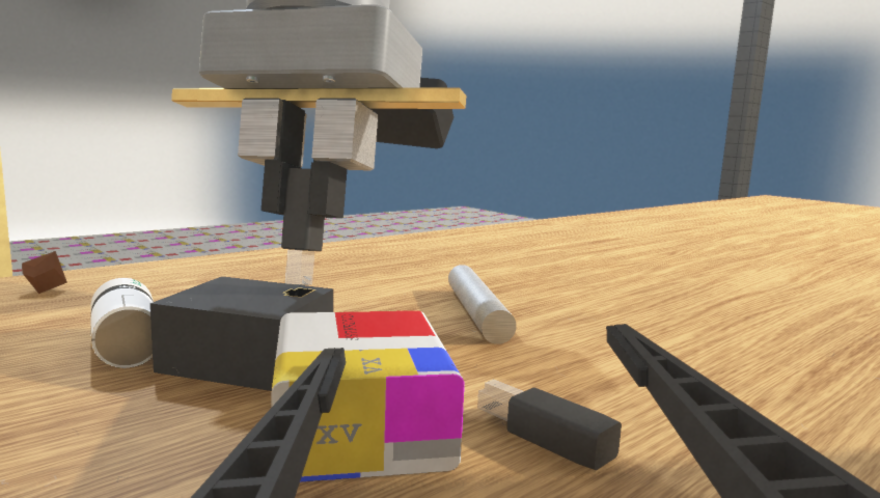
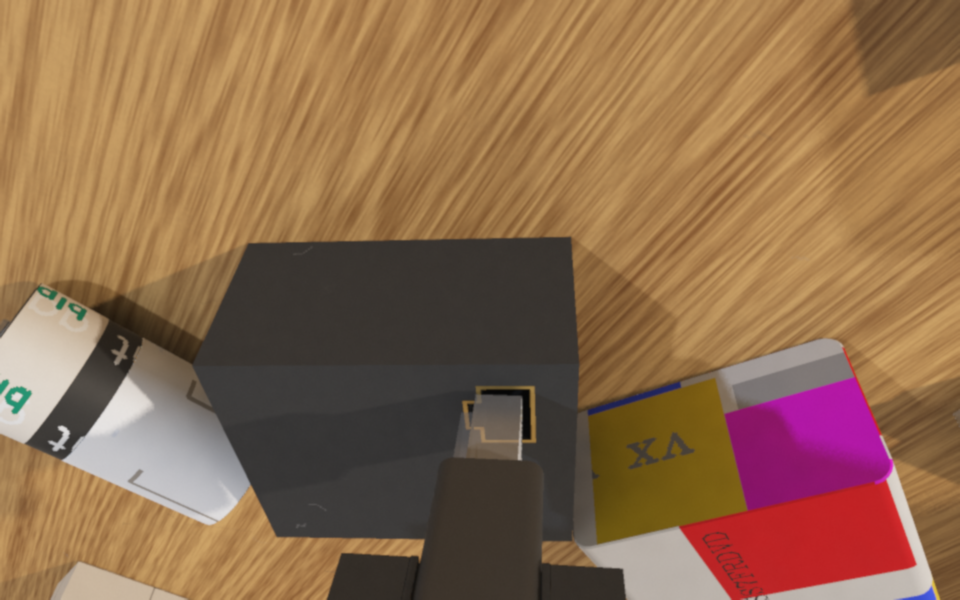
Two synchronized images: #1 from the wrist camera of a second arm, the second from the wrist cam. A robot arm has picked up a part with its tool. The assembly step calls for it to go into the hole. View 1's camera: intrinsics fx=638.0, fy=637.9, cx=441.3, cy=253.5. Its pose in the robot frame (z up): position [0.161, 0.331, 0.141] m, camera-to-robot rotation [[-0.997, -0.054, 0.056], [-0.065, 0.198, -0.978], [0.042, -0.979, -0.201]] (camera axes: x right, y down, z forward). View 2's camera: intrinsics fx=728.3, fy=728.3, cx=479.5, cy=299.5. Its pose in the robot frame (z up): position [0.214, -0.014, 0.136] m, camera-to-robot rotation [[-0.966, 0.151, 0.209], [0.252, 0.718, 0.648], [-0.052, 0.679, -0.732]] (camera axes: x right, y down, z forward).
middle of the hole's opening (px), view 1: [299, 292]
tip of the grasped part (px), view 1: [299, 284]
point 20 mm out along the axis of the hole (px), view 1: [299, 246]
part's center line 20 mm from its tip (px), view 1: [302, 238]
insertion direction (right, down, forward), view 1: [-0.04, 0.98, 0.20]
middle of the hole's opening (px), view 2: [506, 415]
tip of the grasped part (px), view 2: [499, 426]
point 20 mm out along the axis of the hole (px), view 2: [503, 536]
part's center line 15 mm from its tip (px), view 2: [491, 501]
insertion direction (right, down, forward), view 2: [0.05, -0.68, 0.73]
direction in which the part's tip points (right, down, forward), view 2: [0.09, -0.50, 0.86]
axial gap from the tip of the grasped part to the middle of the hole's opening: 0.30 cm
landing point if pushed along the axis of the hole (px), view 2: [499, 410]
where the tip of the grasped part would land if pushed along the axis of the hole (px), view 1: [299, 291]
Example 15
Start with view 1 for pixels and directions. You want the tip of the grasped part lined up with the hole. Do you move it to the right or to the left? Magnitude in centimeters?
0.03 cm right
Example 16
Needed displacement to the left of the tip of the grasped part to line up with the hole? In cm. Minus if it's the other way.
-0.03
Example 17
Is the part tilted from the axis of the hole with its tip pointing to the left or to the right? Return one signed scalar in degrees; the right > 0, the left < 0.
-5
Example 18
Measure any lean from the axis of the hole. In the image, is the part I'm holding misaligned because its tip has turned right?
No
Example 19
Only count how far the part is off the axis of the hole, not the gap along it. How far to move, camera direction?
1.6 mm toward the camera.
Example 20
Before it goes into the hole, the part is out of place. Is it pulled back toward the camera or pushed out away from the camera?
Pushed out
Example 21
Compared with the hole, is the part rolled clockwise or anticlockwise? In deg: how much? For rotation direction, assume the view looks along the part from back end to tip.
2 degrees clockwise
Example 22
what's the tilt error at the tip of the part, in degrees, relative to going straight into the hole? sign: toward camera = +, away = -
+12°
